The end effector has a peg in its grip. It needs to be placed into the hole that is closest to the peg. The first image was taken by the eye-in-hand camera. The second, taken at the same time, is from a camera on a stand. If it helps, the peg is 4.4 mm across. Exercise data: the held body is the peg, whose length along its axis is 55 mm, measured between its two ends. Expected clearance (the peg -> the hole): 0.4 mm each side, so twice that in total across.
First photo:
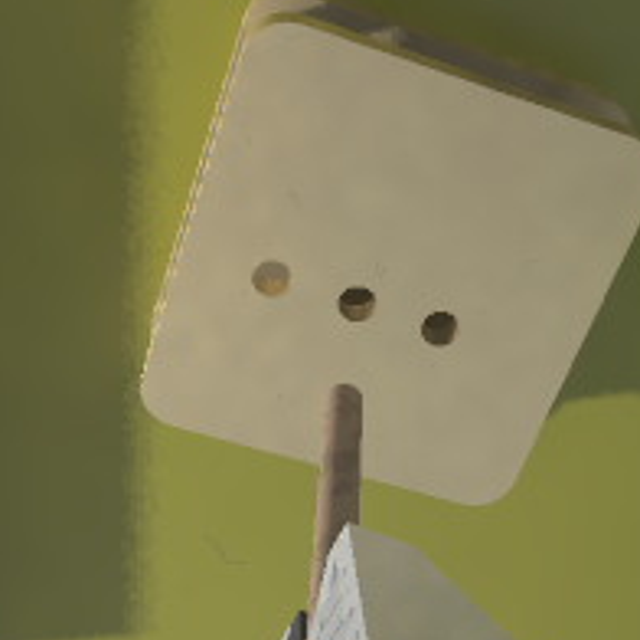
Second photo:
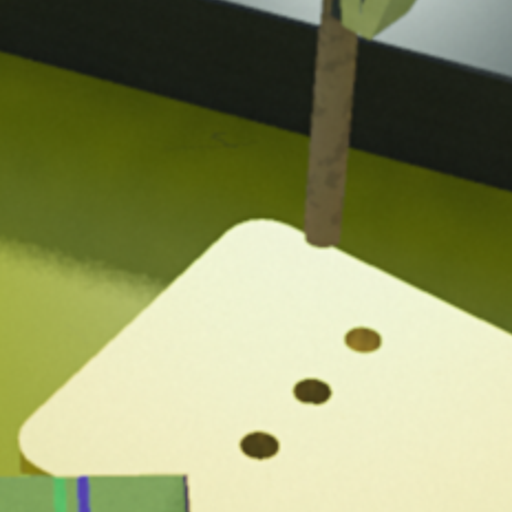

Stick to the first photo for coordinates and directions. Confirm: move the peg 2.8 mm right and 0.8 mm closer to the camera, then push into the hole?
No. Swing the peg's tail end 4° right, pivoting on its tip. Then make that move, and slide it straight in.
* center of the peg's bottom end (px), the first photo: x=344, y=400
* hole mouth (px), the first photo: x=357, y=304
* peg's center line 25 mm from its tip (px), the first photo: x=336, y=529
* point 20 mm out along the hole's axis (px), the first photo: x=366, y=379
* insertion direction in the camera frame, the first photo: [-0.05, -0.51, 0.86]
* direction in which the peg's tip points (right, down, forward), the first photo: [0.02, -0.52, 0.85]
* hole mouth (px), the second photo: x=312, y=391
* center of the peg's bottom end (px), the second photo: x=321, y=238
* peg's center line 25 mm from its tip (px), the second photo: x=335, y=64
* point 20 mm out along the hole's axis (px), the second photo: x=322, y=272
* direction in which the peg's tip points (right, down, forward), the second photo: [-0.07, 0.74, 0.67]
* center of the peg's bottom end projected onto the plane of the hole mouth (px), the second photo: x=310, y=375
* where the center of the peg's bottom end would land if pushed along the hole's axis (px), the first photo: x=336, y=311
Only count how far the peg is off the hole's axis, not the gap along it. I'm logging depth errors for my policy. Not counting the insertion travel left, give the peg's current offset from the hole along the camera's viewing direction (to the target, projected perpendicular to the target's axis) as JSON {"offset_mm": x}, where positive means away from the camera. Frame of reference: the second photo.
{"offset_mm": 2.9}
